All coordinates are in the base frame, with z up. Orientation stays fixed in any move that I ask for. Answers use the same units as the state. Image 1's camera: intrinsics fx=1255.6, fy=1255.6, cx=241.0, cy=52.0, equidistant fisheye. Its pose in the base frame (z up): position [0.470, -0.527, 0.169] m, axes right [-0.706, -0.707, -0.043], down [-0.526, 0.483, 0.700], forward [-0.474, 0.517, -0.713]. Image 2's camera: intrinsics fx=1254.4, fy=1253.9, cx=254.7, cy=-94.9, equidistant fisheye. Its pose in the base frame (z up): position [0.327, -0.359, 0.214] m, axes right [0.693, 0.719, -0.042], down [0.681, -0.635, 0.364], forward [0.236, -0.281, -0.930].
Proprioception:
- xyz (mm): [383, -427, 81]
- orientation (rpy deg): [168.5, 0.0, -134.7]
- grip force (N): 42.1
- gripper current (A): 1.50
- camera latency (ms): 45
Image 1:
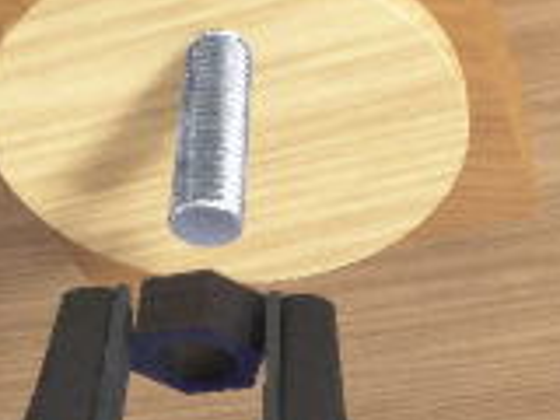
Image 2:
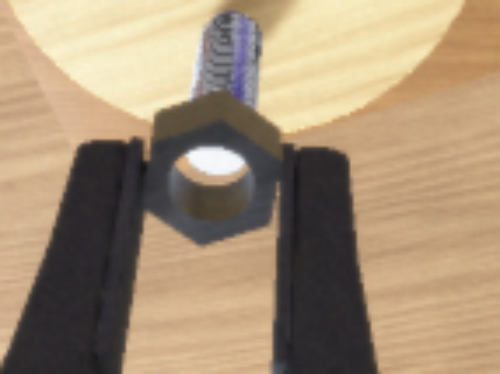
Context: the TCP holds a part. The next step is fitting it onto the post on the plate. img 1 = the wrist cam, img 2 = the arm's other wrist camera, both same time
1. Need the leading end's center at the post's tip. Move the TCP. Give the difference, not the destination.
[4, -4, -9]
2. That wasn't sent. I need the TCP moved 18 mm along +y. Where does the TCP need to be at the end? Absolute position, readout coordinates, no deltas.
[383, -409, 81]
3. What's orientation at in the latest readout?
[168.5, 0.0, -134.7]
